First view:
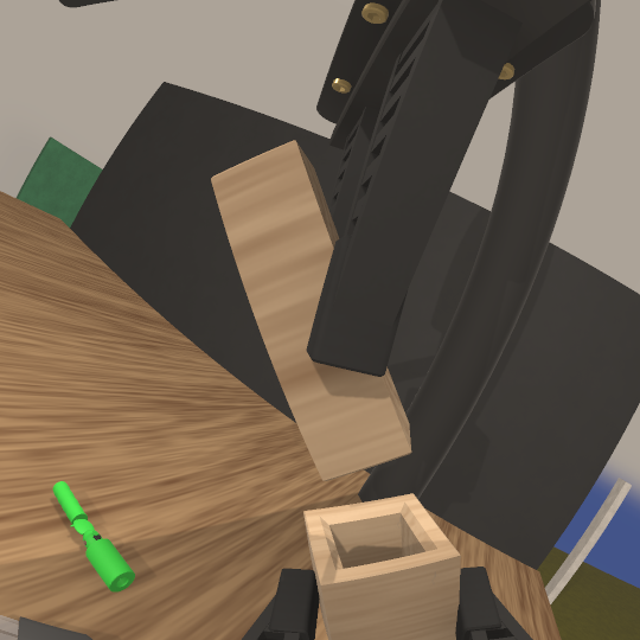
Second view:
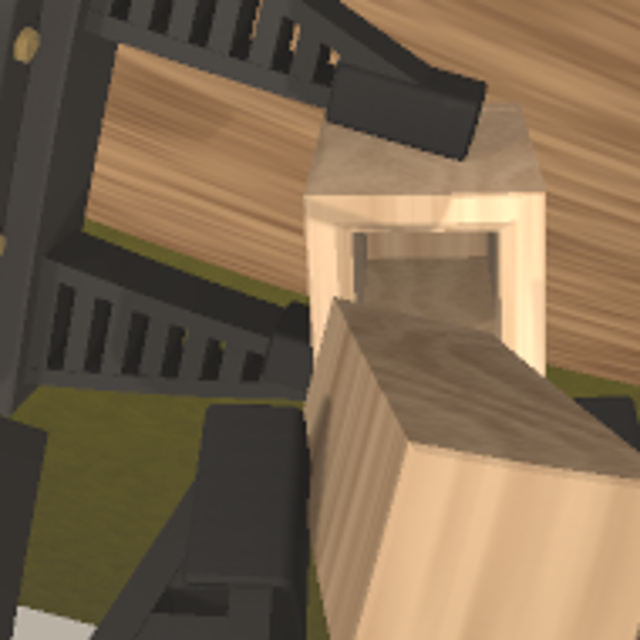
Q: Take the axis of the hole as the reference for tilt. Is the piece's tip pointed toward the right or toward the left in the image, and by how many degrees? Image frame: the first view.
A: Toward the right, 18°

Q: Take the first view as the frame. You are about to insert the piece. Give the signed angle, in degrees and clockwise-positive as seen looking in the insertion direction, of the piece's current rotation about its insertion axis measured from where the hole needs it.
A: +17°

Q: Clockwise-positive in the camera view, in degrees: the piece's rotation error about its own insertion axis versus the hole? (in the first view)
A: 17°

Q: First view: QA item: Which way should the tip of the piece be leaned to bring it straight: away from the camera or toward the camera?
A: The tip should be leaned 5° away from the camera.

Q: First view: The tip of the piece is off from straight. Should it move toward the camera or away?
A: away

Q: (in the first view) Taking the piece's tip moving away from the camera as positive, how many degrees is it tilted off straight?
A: -5°

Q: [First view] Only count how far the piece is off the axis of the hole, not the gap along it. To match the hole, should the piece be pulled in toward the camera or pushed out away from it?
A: Pushed out

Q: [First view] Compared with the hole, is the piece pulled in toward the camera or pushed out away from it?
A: Pulled in

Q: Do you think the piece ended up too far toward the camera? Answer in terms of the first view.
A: Yes

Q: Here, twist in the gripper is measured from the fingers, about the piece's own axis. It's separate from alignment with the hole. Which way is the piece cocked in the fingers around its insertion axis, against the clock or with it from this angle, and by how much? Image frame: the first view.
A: With the clock, 16°

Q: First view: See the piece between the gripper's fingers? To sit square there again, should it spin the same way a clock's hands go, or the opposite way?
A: It should spin the opposite way to a clock's hands, by 16°.
